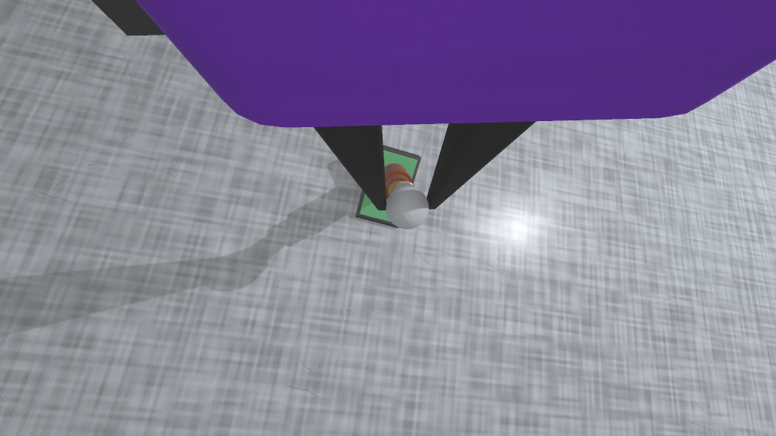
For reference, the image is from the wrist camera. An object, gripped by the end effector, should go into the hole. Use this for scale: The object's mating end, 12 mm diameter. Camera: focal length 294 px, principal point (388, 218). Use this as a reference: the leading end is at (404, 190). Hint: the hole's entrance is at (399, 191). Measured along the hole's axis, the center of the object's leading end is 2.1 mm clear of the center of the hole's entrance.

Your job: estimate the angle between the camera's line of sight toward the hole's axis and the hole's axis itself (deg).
13 degrees

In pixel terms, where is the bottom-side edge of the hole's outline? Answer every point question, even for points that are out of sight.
(399, 202)

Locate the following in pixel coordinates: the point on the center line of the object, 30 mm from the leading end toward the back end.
(407, 211)

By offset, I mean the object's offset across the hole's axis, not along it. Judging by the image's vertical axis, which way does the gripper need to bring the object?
Down

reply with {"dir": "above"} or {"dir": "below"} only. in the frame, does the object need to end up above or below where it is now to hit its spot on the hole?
{"dir": "below"}

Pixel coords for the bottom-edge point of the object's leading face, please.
(404, 199)

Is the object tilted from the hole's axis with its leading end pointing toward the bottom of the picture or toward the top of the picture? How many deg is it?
Up, 8 degrees

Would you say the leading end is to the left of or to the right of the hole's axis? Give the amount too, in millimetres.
Right, 3.0 mm

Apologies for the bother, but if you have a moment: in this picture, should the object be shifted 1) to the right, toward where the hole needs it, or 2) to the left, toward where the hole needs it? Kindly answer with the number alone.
2

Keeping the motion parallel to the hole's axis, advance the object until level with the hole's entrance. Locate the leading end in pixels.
(404, 189)

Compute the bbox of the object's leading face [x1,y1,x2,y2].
[394, 180, 414, 199]

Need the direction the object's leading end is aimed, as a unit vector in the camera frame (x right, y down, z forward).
[0.00, -0.43, 0.90]
